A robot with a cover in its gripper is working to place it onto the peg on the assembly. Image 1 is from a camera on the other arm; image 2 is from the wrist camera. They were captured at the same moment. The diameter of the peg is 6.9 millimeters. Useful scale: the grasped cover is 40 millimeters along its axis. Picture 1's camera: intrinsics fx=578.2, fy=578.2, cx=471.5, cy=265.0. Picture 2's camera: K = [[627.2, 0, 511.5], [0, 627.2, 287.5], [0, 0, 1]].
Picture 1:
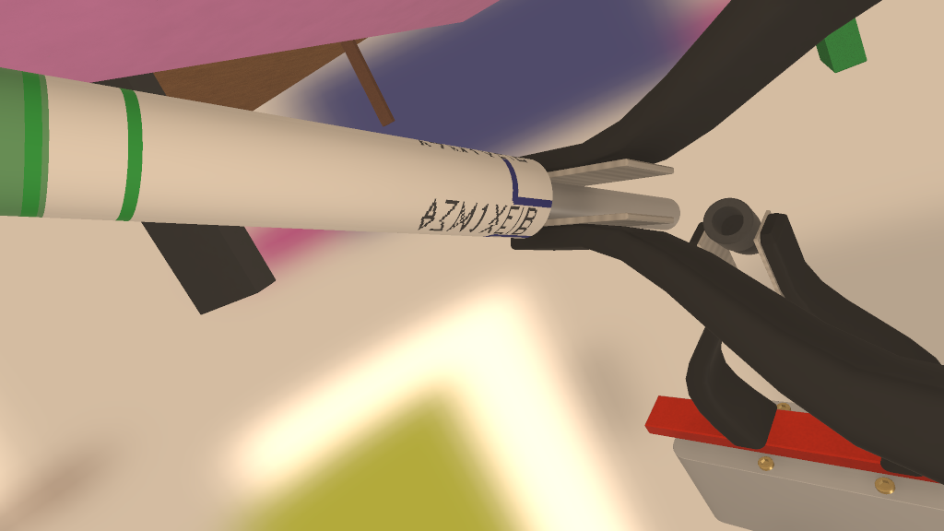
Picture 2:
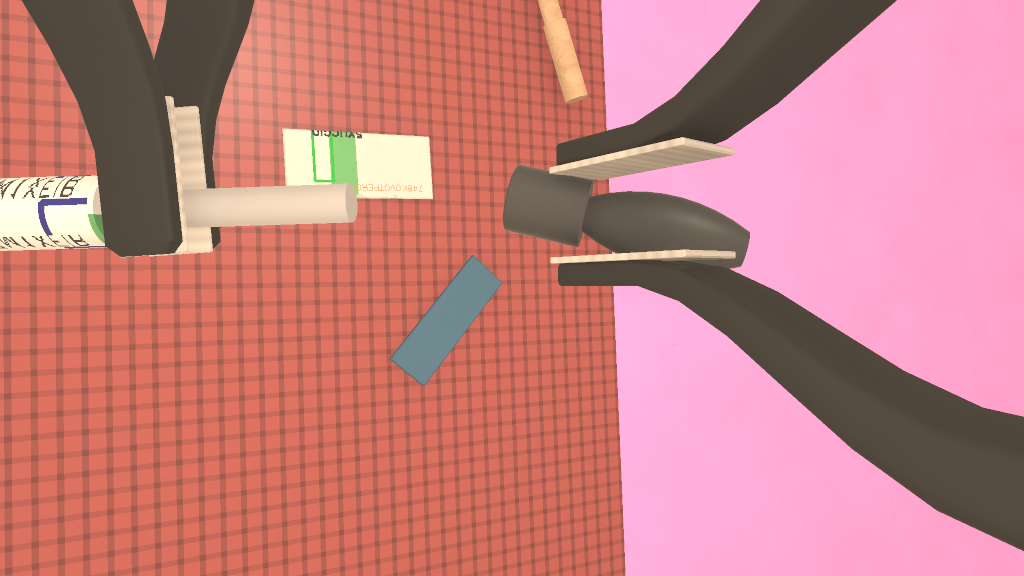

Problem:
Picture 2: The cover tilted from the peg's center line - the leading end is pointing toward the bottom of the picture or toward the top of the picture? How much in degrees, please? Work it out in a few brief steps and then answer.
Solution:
Leading end at [511, 197]
30 mm back along its center line: [683, 235]
If it were straight, that would be at [685, 191]
The difference has a component of 43.4 px toward the bottom of the picture
At about 5.92 px/mm, that's 43.4 / 5.92 = 7.3 mm
Its back end leans asin(7.3 / 30) = 14° that way, so its leading end points toward the top of the picture
Answer: 14° up
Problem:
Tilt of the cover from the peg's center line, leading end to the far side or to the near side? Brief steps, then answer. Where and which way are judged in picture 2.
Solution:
If it were straight, the cover would be seen about 87° from end-on
It's seen about 79° from end-on
Its back end leans 87 - 79 = 8° to the near side, so its leading end points to the far side
Answer: Far side
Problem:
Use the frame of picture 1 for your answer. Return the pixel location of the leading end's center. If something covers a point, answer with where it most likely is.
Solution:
[727, 220]
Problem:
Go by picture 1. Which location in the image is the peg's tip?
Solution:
[665, 214]
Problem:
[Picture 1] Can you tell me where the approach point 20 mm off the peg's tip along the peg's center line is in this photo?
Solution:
[710, 219]
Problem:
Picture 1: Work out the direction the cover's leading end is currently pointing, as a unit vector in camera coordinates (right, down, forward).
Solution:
[-0.56, -0.11, -0.82]
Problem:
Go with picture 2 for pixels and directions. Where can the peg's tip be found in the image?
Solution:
[351, 203]
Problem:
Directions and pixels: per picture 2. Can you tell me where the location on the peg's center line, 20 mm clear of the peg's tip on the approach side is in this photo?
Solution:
[463, 199]
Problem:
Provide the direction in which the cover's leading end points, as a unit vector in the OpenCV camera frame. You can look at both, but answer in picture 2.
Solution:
[-0.96, -0.24, 0.15]
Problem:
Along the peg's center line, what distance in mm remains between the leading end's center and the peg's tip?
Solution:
28.6 mm
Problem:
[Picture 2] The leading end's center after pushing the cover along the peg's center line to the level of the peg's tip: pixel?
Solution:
[351, 203]
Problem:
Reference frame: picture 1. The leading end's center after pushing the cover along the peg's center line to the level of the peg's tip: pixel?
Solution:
[665, 214]
